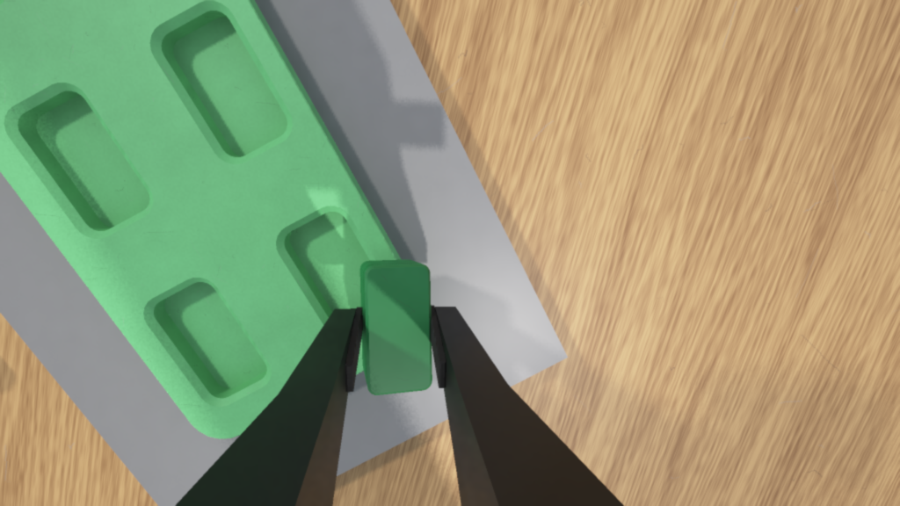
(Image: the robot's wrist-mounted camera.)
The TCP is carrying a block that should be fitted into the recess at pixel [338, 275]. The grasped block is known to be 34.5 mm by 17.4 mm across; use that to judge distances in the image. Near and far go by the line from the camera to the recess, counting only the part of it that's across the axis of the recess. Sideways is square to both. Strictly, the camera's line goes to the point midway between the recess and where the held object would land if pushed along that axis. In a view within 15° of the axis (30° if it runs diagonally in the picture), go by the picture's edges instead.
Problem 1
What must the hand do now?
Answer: Tilt the block's back end 6° left and 12° away from the camera, pivoting on its leading end. Twist it 28° counterclockwise, as seen from its back end. Move the block 19.1 mm left and 4.4 mm towards the camera. Then guide it straight in.
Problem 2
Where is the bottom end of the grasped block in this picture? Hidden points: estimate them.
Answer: [389, 315]
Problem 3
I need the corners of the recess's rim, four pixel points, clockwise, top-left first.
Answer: [276, 239], [337, 206], [397, 310], [340, 340]
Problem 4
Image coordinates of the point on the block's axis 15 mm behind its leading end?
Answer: [396, 324]
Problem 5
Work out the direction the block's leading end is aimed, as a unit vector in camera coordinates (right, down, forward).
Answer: [-0.25, -0.05, 0.97]
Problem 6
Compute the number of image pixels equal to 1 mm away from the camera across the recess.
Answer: 3.0
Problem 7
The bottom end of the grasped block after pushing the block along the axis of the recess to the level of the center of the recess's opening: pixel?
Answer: [390, 306]
